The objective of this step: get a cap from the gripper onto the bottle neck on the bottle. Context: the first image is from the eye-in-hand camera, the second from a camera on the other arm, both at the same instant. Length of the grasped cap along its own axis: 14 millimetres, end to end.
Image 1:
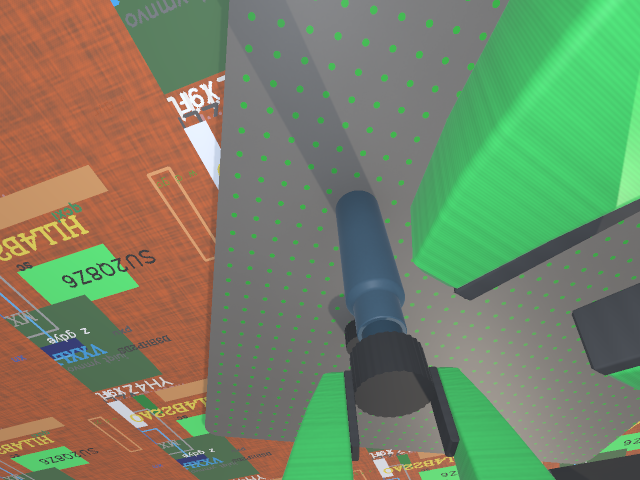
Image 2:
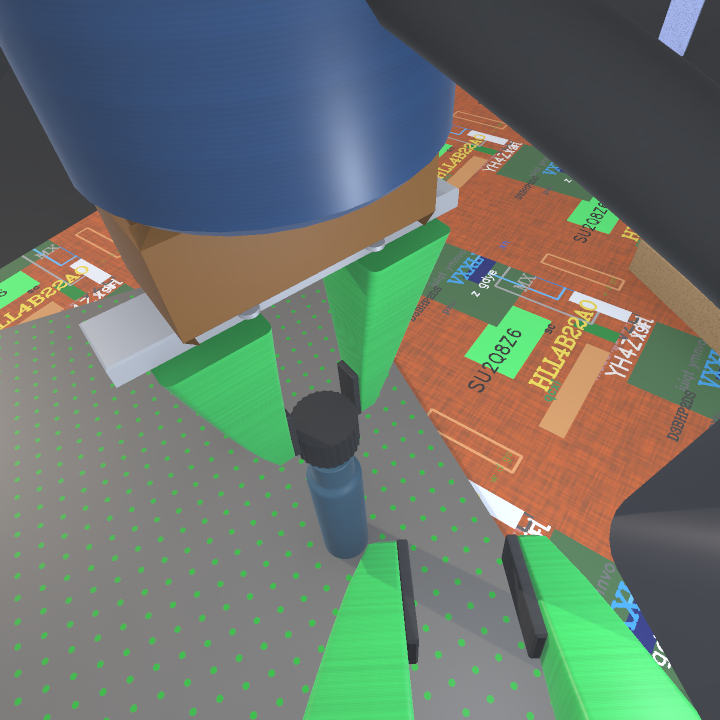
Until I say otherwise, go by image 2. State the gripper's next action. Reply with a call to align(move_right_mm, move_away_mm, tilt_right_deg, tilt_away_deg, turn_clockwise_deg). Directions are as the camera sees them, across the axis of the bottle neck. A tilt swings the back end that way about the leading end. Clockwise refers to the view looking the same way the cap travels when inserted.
align(0.0, -0.1, 0, 0, 0)
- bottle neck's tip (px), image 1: x=382, y=334
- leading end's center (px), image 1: x=386, y=355
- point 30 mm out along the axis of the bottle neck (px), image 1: x=399, y=422
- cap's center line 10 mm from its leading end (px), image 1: x=391, y=384
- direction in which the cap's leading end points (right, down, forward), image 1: [-0.02, -0.58, 0.82]
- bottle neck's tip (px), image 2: x=329, y=452
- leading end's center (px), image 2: x=327, y=439
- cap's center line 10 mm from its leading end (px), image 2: x=324, y=423
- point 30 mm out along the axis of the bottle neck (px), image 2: x=320, y=404
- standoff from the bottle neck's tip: 9 mm
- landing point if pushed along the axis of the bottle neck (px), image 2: x=330, y=451
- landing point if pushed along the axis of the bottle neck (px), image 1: x=381, y=334
